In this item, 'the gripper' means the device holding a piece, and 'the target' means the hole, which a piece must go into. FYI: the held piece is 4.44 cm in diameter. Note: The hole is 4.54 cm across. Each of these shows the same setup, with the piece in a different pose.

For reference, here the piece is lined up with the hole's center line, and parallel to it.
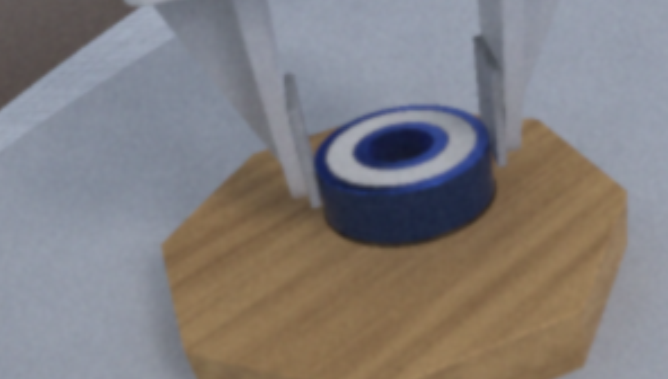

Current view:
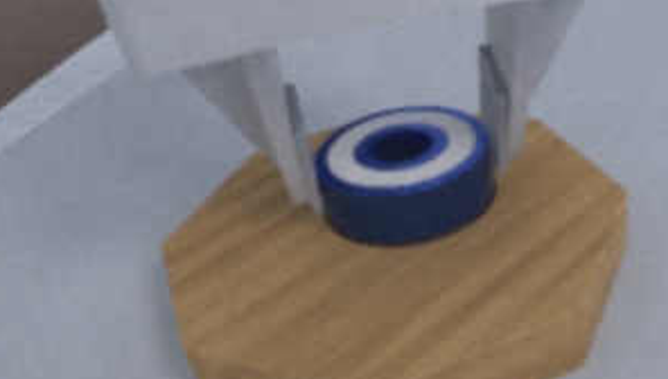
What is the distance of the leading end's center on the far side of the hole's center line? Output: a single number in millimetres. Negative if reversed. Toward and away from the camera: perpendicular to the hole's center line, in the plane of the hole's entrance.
+0.4
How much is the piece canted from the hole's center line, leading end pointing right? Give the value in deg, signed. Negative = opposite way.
0
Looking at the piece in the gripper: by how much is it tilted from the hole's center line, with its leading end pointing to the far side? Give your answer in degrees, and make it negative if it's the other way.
0
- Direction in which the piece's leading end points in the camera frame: [0.08, 0.81, 0.59]

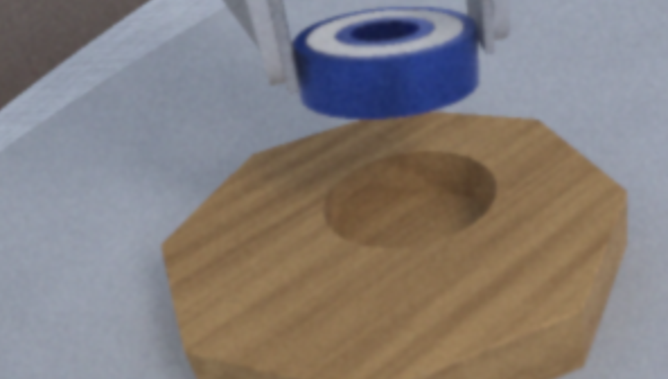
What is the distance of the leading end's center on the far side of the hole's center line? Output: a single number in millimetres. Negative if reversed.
+5.0
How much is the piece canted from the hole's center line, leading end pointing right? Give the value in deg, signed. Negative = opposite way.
-4
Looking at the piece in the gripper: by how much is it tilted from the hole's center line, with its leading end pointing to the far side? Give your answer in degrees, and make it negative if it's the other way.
-4
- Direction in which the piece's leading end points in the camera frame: [0.02, 0.85, 0.52]

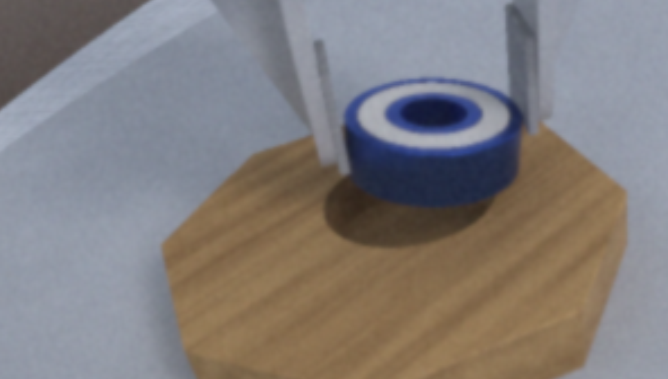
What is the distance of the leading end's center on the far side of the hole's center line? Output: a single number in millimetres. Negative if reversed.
+1.8
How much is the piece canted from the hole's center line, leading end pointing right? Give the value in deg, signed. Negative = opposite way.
-8
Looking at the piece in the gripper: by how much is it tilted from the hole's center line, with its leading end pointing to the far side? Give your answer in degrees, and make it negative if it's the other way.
0
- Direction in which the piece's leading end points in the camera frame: [-0.06, 0.83, 0.56]

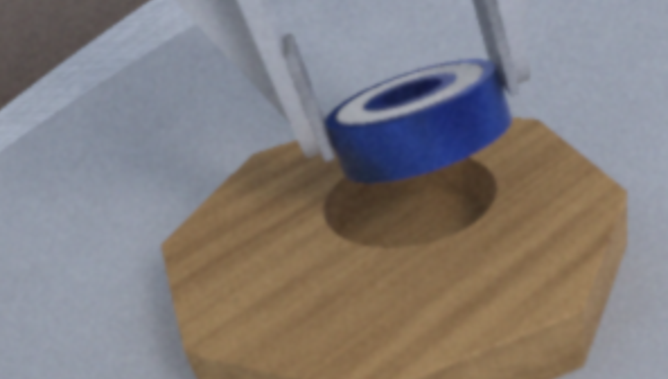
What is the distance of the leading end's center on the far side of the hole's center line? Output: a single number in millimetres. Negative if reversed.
+0.1
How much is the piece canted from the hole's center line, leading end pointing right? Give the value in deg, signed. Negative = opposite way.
+9
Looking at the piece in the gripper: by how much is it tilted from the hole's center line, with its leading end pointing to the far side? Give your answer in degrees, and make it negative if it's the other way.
-11
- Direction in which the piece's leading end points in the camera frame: [0.27, 0.86, 0.43]

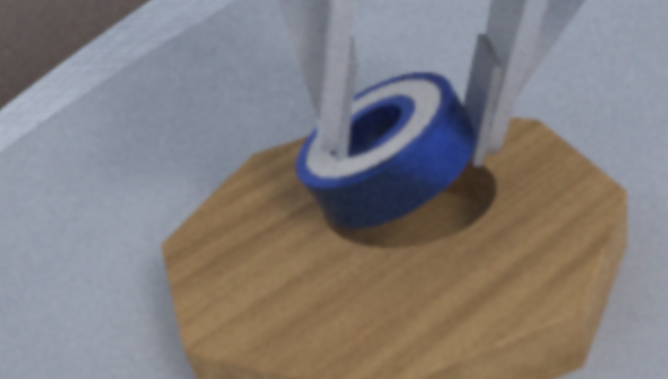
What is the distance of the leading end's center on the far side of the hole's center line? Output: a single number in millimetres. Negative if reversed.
+2.4
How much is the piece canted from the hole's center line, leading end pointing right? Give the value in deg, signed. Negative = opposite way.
+19
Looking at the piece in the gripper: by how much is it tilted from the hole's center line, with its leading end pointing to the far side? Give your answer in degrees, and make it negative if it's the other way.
+1
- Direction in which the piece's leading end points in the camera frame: [0.39, 0.69, 0.61]
